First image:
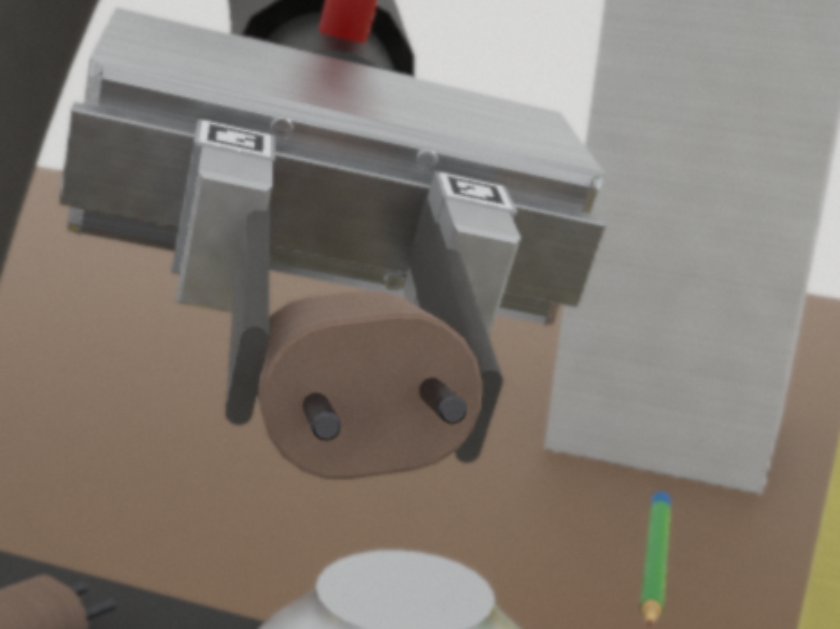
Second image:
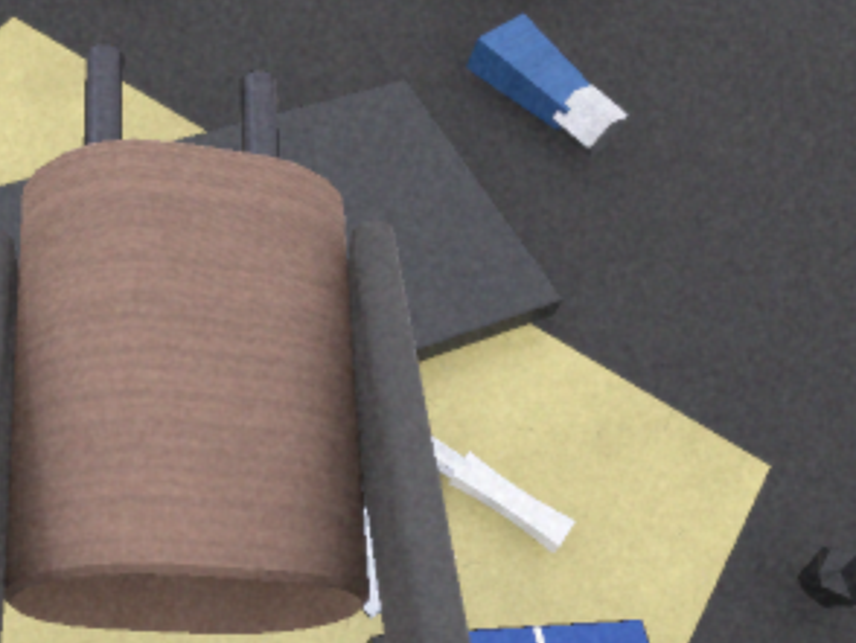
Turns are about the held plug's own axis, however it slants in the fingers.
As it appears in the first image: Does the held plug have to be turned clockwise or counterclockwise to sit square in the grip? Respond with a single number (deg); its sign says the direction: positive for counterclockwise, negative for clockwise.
-17

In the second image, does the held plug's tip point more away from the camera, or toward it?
away
